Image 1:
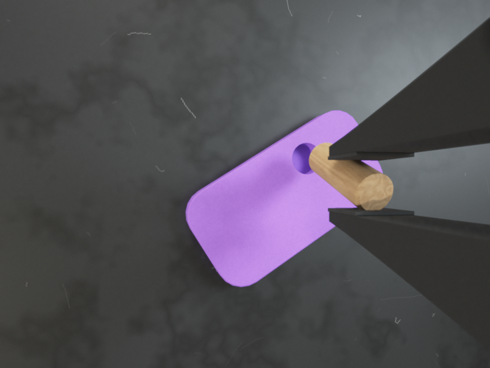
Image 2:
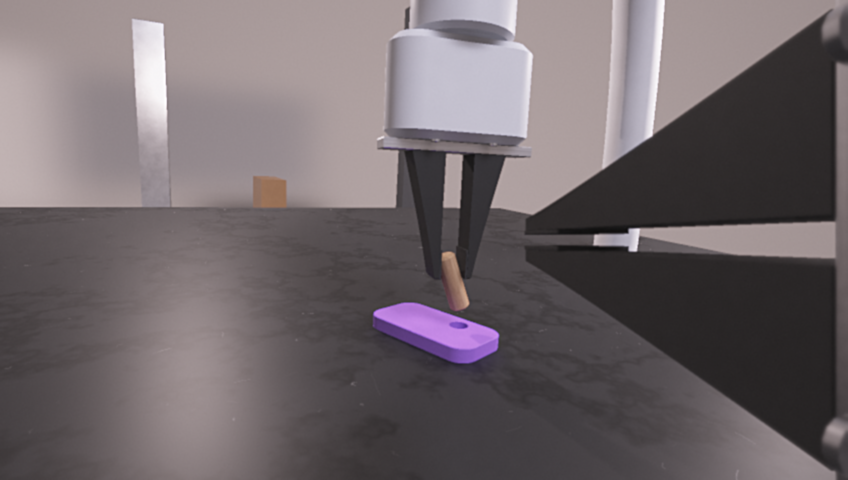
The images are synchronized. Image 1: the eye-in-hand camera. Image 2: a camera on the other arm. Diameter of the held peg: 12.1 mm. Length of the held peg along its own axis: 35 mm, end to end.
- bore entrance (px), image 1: (306,158)
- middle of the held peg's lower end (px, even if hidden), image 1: (323,157)
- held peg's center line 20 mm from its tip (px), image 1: (349,176)
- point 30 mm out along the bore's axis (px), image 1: (344,152)
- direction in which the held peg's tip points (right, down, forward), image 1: [-0.23, -0.36, 0.90]
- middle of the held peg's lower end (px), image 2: (459,306)
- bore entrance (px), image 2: (458,325)
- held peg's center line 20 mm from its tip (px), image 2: (451,278)
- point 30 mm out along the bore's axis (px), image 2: (462,279)
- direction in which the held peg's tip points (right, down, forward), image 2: [0.29, 0.92, 0.28]
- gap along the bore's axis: 12.6 mm
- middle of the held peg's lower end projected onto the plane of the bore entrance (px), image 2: (458,325)
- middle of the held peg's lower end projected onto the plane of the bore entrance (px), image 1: (309,159)
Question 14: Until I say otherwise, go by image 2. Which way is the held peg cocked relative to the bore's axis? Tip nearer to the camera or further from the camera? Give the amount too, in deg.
9° further
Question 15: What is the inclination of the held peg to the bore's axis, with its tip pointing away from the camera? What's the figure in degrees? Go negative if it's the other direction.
9
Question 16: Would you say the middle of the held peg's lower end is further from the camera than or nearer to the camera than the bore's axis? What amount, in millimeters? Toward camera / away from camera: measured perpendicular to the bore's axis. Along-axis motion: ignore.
1.2 mm nearer
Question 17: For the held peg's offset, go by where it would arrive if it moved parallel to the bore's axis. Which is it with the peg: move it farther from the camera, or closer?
Move it farther from the camera, 1.2 mm.
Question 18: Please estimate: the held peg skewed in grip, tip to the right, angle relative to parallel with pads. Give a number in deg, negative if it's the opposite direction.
21
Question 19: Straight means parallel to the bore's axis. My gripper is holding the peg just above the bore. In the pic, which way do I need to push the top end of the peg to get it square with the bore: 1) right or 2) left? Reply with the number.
1
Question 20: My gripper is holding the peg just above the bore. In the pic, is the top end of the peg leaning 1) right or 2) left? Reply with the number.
2
